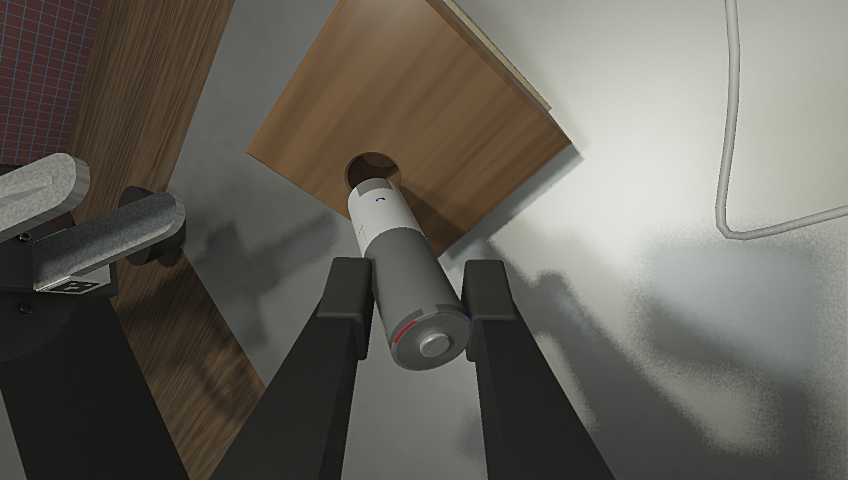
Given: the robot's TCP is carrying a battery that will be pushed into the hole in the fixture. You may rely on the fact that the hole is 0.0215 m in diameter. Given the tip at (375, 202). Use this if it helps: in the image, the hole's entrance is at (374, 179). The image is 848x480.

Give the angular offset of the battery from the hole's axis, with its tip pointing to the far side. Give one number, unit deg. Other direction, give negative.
+6
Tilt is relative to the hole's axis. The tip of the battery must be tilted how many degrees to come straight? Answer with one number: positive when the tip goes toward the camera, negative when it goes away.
+6°
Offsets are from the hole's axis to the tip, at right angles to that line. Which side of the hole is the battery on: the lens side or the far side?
the far side
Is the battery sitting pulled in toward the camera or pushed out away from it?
Pushed out away from the camera, 4.4 mm.
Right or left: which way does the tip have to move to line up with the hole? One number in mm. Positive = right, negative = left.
-2.1
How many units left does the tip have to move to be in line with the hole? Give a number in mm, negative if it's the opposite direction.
+2.1
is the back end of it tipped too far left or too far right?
right
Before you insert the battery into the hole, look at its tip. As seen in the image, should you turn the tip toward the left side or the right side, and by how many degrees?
The right side, 17 degrees
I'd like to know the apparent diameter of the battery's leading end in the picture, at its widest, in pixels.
55
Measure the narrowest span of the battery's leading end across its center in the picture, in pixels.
47
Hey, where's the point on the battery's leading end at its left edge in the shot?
(347, 200)
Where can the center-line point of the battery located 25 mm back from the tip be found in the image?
(390, 239)
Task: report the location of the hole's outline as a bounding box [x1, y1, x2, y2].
[347, 154, 401, 202]
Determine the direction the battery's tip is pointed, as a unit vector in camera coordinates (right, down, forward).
[-0.30, -0.56, 0.77]
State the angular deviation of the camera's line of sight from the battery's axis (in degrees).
31
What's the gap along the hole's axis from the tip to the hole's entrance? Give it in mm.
9.4 mm
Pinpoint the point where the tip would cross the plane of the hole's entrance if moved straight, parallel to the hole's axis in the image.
(377, 190)
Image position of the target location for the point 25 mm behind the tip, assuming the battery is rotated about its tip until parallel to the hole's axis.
(367, 242)
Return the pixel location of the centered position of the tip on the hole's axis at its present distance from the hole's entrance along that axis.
(371, 191)
